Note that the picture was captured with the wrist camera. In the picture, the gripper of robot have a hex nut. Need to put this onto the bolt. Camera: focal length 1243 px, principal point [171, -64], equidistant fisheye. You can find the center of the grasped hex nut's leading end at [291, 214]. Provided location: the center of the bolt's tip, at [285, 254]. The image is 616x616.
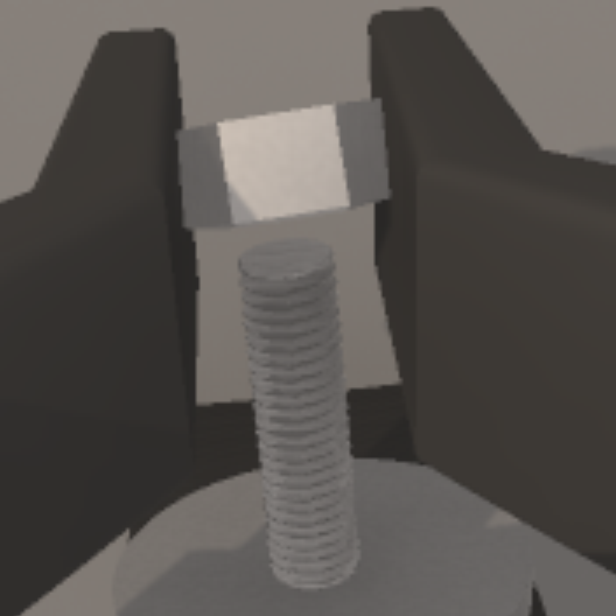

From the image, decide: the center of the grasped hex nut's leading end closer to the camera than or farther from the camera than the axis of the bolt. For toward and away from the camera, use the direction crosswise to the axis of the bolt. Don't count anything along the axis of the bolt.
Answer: closer
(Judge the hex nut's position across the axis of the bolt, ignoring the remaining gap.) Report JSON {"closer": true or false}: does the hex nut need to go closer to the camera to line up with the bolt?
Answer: {"closer": false}
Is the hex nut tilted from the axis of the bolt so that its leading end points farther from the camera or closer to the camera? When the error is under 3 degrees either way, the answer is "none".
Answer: closer
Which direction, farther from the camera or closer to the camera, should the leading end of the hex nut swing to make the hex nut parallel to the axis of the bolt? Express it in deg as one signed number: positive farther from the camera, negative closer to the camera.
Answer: 16
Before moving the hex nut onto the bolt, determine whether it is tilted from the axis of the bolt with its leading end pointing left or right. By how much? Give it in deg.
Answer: right, 3 degrees
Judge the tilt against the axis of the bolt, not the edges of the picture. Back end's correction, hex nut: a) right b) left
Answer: a
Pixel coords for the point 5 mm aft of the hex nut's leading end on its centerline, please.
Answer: [280, 141]
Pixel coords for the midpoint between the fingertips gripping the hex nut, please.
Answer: [280, 159]
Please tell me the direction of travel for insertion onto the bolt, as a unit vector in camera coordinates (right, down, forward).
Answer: [0.12, 0.99, 0.10]
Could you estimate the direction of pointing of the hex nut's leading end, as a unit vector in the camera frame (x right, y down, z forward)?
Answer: [0.15, 0.97, -0.18]
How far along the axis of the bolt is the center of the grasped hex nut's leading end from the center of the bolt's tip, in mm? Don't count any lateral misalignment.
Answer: 7.9 mm
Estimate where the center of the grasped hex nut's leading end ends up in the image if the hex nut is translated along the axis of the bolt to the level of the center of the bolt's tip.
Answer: [301, 319]
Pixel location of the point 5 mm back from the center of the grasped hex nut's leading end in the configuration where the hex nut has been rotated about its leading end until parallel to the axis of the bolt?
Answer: [284, 144]
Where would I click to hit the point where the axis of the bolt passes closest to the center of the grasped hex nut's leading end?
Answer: [275, 160]
